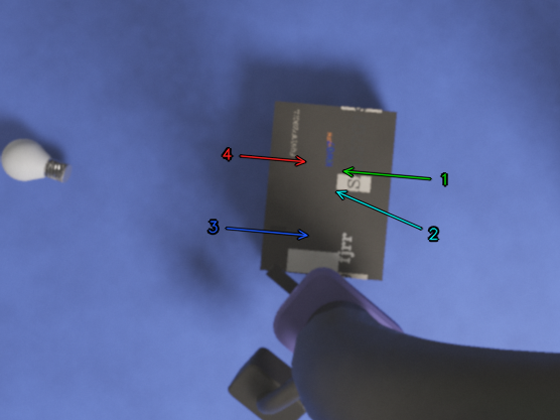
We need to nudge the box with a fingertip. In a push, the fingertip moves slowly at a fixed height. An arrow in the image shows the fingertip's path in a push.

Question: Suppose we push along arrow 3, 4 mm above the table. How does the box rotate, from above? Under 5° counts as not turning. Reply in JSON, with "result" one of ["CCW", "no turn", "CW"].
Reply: {"result": "CCW"}
